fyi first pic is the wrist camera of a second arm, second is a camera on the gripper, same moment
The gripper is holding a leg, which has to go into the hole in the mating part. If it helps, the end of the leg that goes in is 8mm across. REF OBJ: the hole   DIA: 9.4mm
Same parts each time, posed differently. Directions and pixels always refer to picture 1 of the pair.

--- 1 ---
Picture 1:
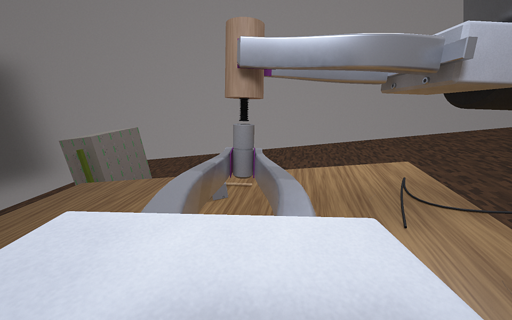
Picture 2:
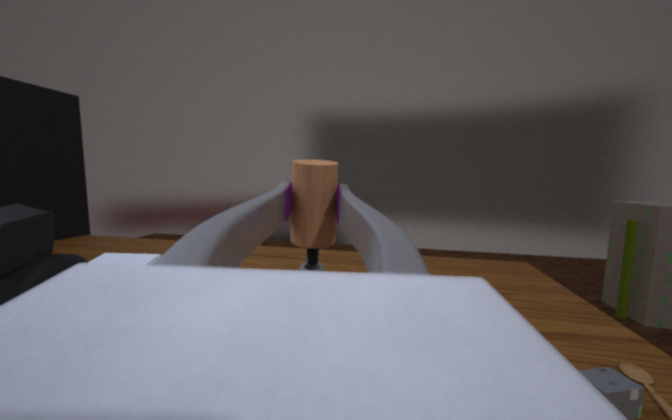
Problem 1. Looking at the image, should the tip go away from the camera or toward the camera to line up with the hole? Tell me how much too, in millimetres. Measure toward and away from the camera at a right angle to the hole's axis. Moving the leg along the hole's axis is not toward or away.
0.0 mm

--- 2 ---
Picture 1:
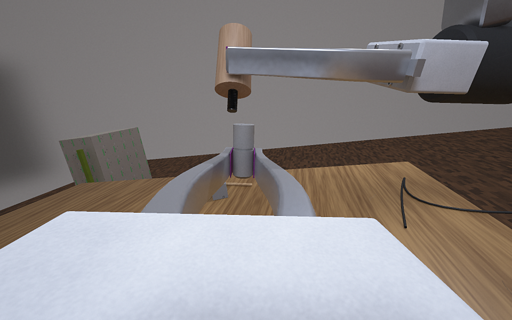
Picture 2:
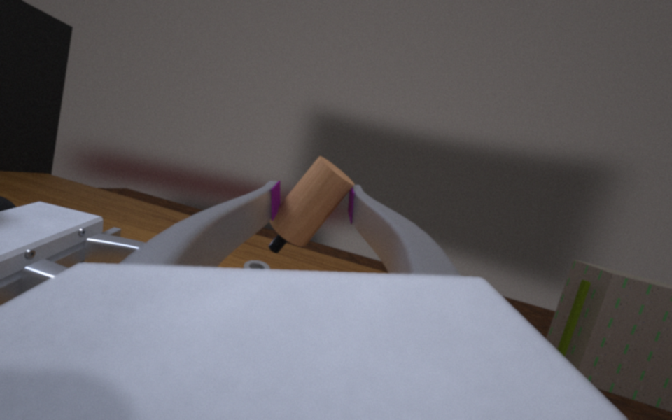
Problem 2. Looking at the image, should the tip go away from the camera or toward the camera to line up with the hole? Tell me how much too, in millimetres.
toward, 6.5 mm
